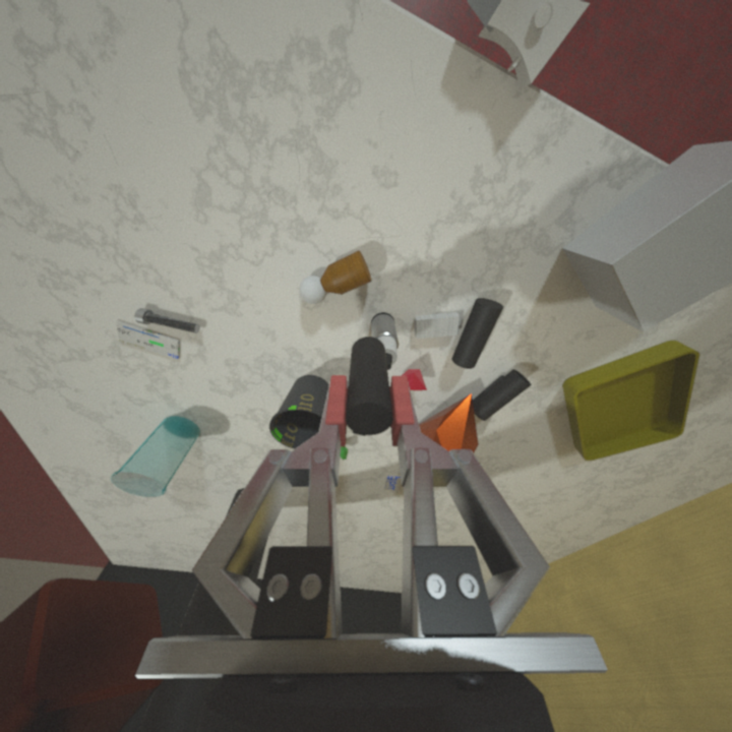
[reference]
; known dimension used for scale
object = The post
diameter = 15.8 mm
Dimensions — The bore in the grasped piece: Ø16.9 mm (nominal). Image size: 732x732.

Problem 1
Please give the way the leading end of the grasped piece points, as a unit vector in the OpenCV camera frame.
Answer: [0.00, -0.59, 0.81]
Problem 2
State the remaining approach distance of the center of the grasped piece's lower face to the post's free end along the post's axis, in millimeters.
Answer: 1 mm
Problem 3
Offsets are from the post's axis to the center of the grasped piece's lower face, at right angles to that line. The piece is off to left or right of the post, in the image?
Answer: Left
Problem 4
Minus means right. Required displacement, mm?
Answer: -11 mm
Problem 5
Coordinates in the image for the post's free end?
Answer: (387, 367)
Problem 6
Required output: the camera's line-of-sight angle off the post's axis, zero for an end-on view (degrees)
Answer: 37°
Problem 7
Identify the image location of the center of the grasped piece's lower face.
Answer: (368, 351)
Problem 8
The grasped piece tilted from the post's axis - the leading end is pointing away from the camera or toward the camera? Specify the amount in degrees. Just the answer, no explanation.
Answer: 0°
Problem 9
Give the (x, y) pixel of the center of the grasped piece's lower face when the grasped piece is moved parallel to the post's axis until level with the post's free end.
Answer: (368, 350)
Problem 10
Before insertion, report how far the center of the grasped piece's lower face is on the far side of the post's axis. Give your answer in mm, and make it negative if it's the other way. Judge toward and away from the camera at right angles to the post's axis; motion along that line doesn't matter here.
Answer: -14
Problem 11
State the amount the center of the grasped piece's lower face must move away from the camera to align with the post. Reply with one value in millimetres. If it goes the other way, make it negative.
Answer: 14
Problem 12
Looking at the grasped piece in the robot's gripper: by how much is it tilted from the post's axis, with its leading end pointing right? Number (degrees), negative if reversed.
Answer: 0
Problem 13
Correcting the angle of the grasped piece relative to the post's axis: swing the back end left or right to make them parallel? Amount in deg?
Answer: 0°
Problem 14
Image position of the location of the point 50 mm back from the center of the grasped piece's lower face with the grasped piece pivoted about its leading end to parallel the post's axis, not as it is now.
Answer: (369, 412)
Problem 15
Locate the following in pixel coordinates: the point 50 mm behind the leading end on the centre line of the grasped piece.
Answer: (369, 412)
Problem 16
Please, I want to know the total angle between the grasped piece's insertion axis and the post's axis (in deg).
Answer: 0°
